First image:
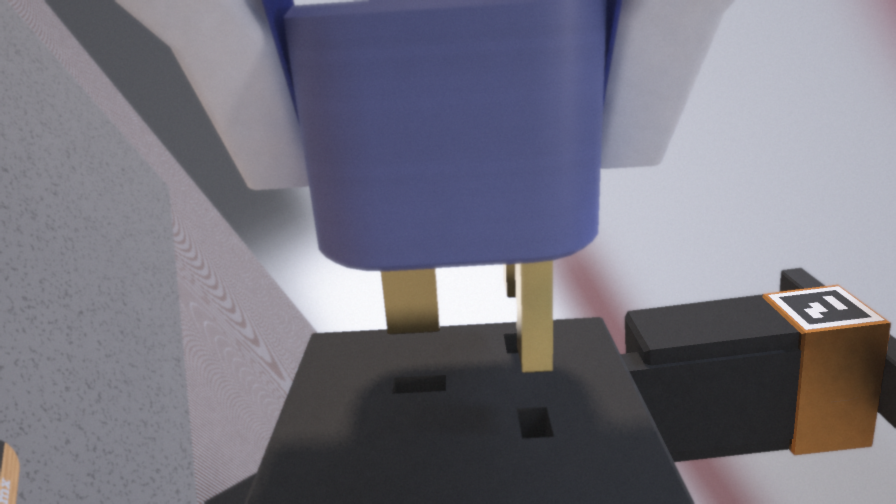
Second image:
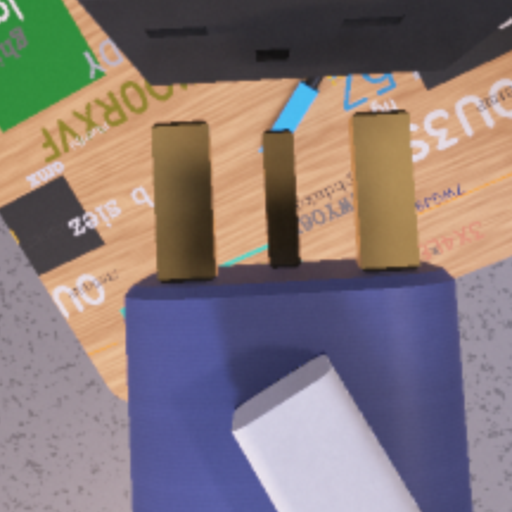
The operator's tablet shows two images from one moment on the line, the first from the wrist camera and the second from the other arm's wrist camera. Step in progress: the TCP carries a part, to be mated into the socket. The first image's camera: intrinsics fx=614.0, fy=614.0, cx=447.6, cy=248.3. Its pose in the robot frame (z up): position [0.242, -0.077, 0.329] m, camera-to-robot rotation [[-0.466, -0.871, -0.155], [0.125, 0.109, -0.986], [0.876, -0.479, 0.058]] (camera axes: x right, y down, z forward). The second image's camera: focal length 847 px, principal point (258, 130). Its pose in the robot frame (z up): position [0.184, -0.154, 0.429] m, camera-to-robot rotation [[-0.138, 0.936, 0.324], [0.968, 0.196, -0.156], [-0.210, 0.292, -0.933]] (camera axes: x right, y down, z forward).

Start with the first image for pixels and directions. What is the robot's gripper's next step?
It's lined up and straight, so push it straight in.
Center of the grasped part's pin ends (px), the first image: (462, 325)
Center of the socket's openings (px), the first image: (466, 381)
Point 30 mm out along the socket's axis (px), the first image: (455, 203)
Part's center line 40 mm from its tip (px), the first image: (447, 54)
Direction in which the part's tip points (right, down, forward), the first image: [0.06, 0.92, 0.38]
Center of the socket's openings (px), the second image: (273, 44)
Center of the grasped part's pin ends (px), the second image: (277, 126)
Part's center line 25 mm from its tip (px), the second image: (289, 334)
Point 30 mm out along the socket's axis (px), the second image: (287, 289)
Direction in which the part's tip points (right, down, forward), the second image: [-0.05, -0.99, 0.10]
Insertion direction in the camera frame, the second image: [-0.05, -0.99, 0.10]
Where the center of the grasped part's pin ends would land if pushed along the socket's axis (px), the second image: (273, 44)
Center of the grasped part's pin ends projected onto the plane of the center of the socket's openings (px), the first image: (466, 381)
